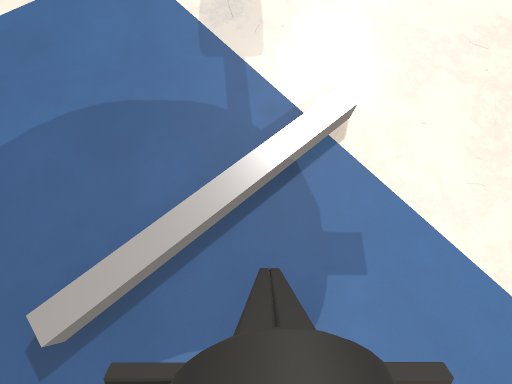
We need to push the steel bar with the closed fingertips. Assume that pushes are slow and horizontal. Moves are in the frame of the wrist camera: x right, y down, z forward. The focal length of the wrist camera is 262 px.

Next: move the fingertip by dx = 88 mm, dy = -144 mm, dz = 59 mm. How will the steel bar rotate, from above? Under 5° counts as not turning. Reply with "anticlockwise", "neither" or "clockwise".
neither

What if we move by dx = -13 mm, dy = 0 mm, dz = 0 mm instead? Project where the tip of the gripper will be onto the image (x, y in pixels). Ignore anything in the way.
(244, 273)

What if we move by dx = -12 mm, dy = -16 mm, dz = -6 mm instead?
(247, 245)
